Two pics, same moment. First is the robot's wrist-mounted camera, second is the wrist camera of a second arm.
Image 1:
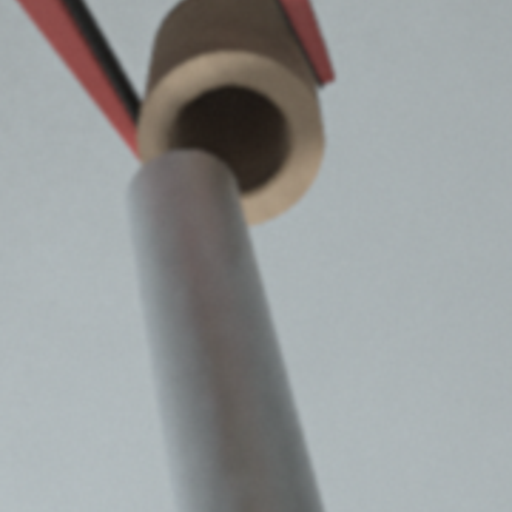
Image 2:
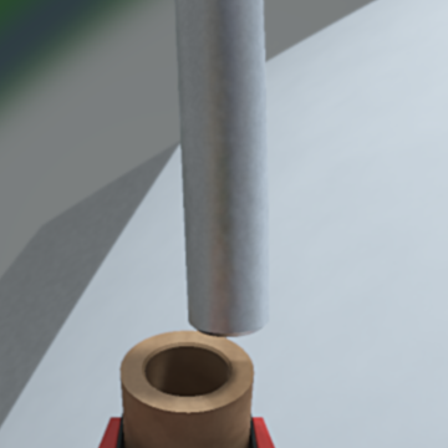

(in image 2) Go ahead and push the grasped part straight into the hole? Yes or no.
No. Tilt the grasped part's back end 3 degrees right and 14 degrees closer to the camera, pivoting on its tip. Move the grasped part 7 mm left and 1 mm closer to the camera. Then slide it straight in.
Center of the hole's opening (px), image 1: (231, 142)
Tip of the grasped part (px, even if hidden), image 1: (180, 193)
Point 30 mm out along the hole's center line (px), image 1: (231, 237)
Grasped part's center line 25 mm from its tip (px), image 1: (207, 318)
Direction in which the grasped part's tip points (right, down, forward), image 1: [-0.17, -0.61, 0.78]
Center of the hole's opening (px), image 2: (187, 368)
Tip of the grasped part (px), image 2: (228, 325)
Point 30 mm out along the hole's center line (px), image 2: (187, 211)
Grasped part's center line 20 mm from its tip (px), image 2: (225, 209)
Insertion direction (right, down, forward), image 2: [0.00, 0.85, 0.52]
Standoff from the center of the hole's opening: 9 mm
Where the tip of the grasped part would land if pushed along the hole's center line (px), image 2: (226, 366)
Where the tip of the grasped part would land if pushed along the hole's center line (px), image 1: (182, 167)
